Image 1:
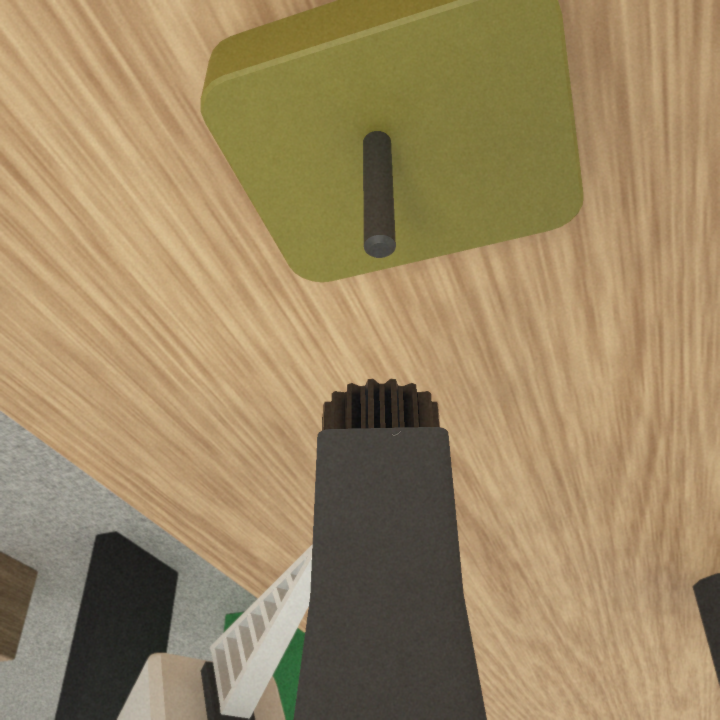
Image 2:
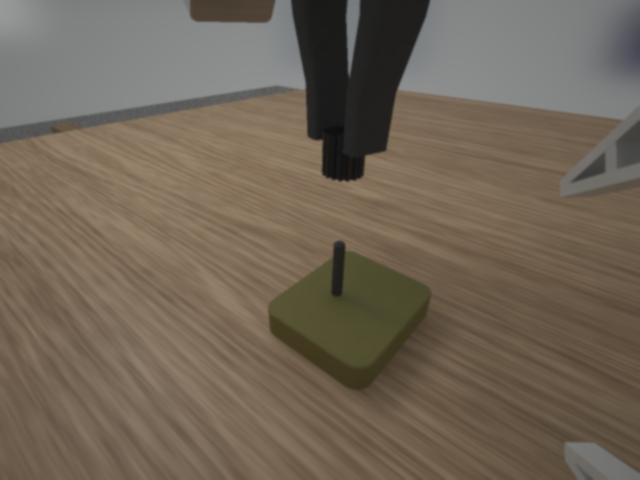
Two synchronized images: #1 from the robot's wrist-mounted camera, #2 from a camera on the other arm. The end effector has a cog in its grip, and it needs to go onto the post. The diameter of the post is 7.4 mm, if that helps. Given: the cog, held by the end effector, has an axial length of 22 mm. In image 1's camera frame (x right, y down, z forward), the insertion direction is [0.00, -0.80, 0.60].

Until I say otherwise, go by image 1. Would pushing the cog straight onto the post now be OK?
Yes. It's lined up and straight, so push it straight on.
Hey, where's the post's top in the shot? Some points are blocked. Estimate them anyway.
(379, 250)
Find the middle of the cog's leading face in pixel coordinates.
(380, 412)
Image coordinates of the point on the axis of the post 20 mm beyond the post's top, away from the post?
(381, 317)
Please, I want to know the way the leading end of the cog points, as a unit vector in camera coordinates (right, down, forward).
[0.00, -0.80, 0.61]
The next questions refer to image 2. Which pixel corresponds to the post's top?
(339, 242)
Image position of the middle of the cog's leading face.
(342, 173)
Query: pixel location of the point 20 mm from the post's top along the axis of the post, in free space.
(341, 213)
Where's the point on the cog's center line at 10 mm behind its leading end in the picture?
(343, 155)
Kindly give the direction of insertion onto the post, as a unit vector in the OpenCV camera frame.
[-0.02, 0.85, 0.53]
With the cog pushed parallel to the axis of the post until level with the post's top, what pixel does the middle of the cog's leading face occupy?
(338, 242)
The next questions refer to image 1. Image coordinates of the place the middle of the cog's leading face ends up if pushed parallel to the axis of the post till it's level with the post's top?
(376, 250)
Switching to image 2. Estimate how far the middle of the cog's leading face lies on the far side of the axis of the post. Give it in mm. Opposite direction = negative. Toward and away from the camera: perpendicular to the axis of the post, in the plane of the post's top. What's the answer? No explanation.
0
